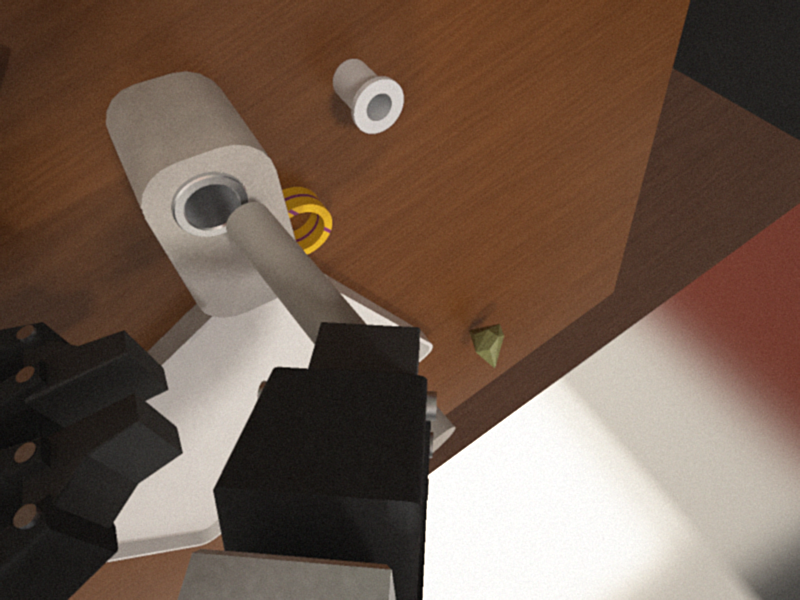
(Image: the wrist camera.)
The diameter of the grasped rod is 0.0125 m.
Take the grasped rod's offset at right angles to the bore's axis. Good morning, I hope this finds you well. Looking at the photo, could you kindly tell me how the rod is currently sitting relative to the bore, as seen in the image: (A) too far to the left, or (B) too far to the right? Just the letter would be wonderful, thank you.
B

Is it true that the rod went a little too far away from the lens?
Yes

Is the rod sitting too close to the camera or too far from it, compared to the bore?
Too far

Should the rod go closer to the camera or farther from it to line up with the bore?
Closer

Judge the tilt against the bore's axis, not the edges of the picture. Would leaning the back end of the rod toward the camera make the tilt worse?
No

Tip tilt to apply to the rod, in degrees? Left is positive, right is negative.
-7°

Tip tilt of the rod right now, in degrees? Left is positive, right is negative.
+7°

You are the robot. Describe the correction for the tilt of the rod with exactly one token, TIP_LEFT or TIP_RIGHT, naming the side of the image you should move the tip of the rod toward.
TIP_RIGHT
